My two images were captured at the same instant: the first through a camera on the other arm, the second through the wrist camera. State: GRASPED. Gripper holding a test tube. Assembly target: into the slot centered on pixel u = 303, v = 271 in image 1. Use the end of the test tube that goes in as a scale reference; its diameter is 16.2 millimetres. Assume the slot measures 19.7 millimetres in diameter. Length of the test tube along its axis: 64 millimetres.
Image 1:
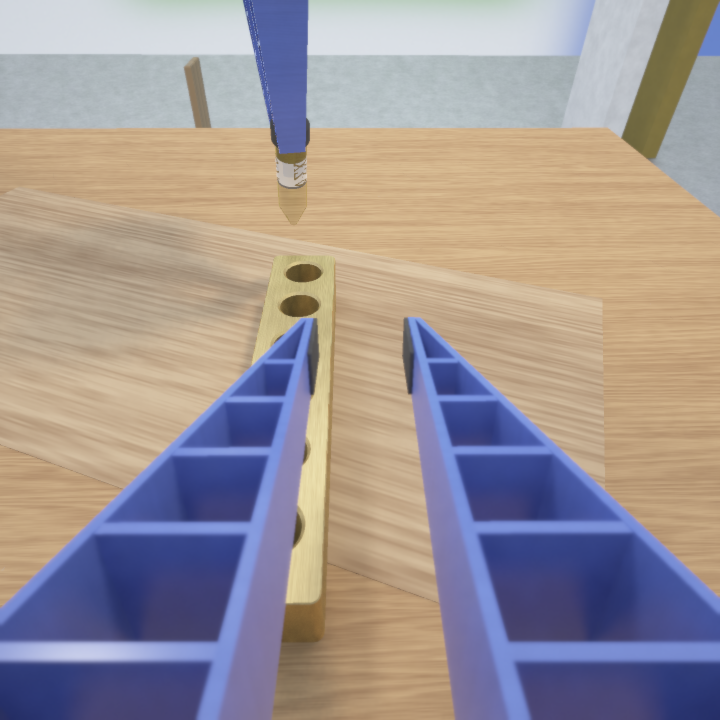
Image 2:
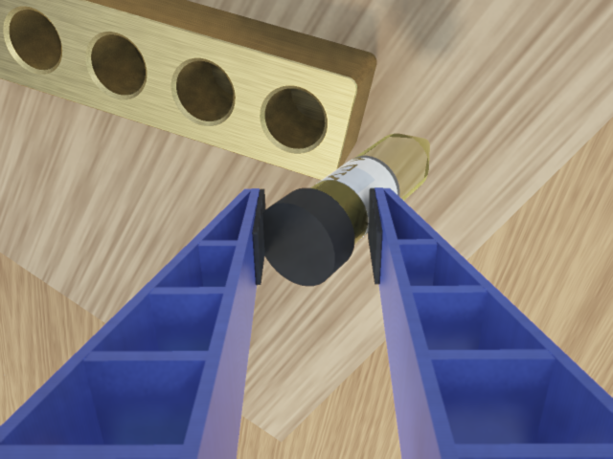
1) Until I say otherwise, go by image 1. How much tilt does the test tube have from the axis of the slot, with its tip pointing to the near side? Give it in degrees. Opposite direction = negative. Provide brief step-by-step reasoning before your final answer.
If it were straight, the test tube would be seen about 63° from end-on
It's seen about 47° from end-on
Its back end leans 63 - 47 = 16° to the near side, so its tip points to the far side
=> -16
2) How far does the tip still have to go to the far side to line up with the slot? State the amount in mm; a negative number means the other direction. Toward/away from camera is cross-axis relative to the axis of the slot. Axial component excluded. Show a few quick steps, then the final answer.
Image 1: tip at [293, 222], slot at [303, 271]
Image 2: tip at [423, 144], slot at [293, 120]
Let g be the gap along the axis, d the offset away from image 1's camera, and s the offset to the right in image 1
s ≈ -3.5 mm
In image 1 it looks 28.8 mm out along the axis: 0.85 g + 0.53 d = 28.8
In image 2 it looks 31.5 mm across the axis (right is positive): 0.82 d + 0.58 s = 31.5
Solving: g = 8.4 mm, d = 40.9 mm
=> -40.9
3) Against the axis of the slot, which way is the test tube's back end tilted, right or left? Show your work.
Tip at [293, 222]
30 mm back along its center line: [292, 181]
If it were straight, that would be at [289, 173]
The difference has a component of 1.8 px right
At about 1.82 px/mm, that's 1.8 / 1.82 = 1.0 mm
Its back end leans asin(1.0 / 30) = 2° that way, so its tip points left
=> Right
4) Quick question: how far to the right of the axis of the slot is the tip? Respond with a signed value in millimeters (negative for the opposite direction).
-3.5
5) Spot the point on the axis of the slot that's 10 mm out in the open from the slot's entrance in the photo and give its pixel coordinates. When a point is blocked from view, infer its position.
[302, 255]
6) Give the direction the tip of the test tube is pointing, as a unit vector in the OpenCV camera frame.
[-0.08, 0.52, 0.85]
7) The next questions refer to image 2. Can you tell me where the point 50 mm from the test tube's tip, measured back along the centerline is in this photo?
[331, 217]
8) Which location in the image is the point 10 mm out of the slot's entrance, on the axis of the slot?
[283, 131]
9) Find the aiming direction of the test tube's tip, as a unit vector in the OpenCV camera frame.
[0.55, -0.43, 0.72]
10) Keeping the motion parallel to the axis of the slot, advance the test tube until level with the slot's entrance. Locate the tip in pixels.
[427, 134]
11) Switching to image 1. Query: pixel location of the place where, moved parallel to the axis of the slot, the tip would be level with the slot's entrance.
[294, 235]
